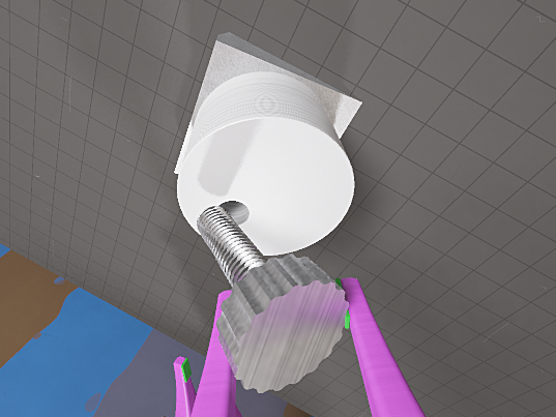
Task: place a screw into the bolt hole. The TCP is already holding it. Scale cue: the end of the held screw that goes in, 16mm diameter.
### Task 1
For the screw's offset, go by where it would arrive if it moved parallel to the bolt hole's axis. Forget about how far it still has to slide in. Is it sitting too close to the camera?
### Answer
Yes
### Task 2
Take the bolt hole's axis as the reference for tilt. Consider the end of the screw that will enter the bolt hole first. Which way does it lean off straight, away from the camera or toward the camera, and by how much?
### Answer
Away from the camera, 17°
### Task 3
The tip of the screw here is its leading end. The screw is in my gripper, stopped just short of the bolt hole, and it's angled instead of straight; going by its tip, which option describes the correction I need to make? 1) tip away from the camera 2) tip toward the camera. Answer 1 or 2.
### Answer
2
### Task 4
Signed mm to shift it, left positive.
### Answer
-9.5 mm
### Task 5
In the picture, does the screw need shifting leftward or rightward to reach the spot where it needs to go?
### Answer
It needs shifting rightward.
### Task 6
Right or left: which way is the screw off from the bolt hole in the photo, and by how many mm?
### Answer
Left, 9.5 mm
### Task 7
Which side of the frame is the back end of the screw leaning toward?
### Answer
Right
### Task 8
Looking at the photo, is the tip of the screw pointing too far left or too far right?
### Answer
It's pointing too far left.
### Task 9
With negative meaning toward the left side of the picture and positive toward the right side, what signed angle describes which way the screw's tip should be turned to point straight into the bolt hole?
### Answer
+23°
